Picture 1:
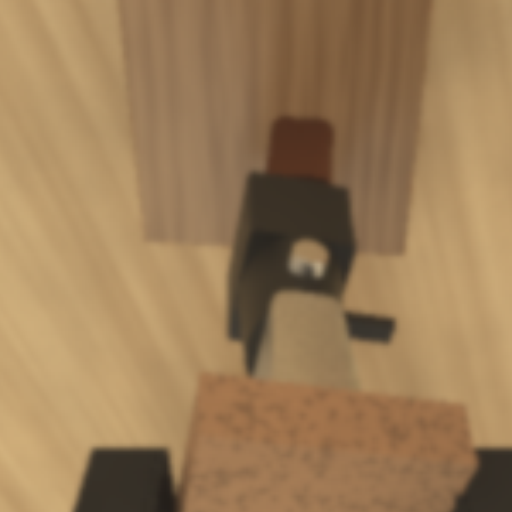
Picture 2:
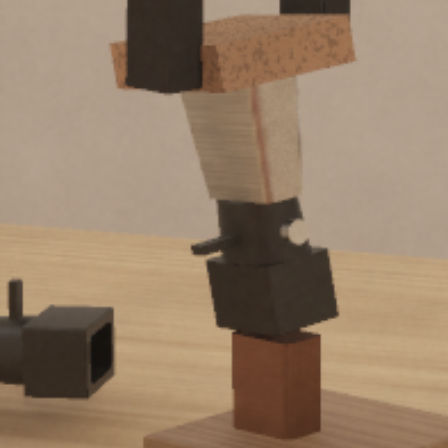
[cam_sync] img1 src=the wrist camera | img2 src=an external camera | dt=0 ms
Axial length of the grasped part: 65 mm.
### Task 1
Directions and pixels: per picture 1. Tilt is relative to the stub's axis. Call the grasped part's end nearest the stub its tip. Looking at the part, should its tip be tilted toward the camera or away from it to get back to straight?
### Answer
away
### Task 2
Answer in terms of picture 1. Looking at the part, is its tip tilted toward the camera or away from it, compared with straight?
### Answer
toward
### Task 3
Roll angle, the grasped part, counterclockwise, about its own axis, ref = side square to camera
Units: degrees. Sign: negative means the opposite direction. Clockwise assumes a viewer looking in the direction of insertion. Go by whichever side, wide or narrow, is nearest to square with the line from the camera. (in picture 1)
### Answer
-15
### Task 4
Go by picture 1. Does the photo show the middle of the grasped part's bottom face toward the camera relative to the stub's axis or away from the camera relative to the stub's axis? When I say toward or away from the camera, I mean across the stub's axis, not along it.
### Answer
Away
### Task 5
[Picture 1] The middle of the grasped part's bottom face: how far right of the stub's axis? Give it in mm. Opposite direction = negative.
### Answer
-2
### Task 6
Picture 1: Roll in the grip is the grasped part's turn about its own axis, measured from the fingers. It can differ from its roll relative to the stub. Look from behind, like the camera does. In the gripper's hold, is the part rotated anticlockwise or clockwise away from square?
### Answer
It's rotated clockwise by 15 degrees.
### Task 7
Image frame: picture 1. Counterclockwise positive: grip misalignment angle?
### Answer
-15°
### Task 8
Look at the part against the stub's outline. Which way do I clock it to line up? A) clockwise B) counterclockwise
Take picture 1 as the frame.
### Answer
B
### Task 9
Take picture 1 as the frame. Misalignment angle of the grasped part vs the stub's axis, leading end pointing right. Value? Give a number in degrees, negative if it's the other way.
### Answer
-6
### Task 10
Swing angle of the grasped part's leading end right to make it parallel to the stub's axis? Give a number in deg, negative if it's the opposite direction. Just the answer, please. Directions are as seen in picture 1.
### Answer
6
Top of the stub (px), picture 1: (296, 223)
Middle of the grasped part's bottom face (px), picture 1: (286, 235)
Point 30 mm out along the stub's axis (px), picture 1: (288, 328)
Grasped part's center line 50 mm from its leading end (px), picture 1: (300, 462)
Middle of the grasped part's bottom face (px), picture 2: (277, 321)
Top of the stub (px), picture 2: (275, 333)
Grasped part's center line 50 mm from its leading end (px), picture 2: (239, 96)
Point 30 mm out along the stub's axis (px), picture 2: (274, 197)
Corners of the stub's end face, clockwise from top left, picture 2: (227, 332), (264, 322), (324, 334), (287, 345)
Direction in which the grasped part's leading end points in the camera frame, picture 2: [0.13, 0.97, 0.19]
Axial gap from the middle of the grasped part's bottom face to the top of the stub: 2 mm
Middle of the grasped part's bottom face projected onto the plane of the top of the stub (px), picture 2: (277, 331)
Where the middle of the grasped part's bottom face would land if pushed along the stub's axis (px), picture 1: (286, 229)
